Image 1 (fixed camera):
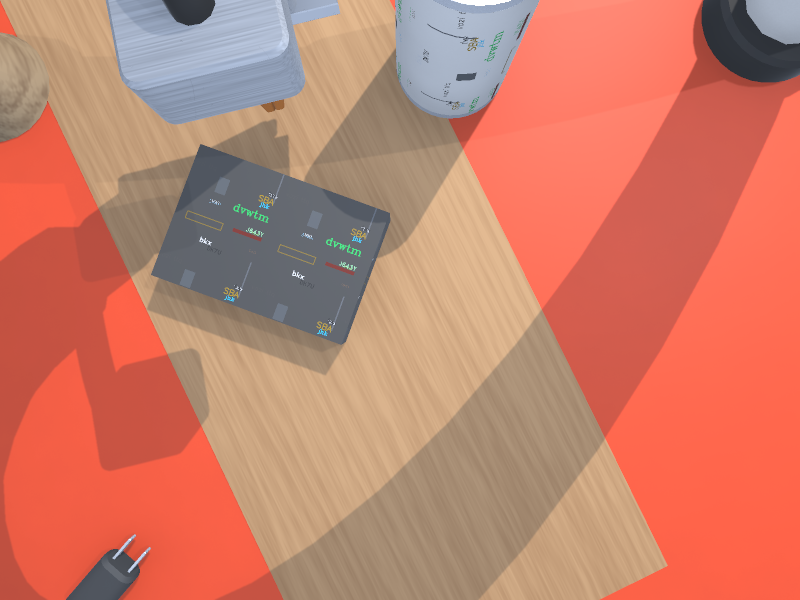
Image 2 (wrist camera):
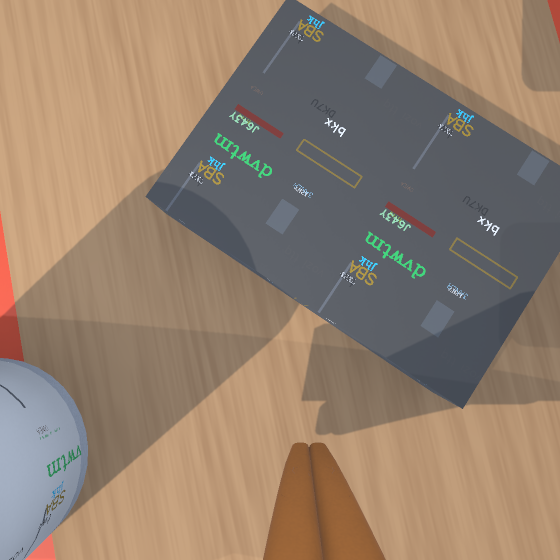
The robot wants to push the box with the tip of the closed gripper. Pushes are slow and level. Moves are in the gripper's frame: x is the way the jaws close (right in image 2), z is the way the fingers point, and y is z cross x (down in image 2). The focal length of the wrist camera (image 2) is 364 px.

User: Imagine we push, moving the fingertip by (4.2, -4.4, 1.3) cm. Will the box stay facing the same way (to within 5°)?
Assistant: No.
